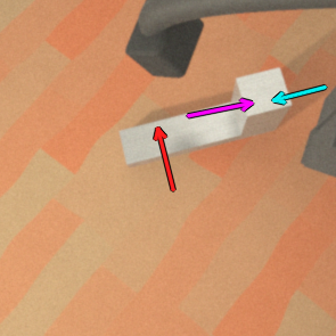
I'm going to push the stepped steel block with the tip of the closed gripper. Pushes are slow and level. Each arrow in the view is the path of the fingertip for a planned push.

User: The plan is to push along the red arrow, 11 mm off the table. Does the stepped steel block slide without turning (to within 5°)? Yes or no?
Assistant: No
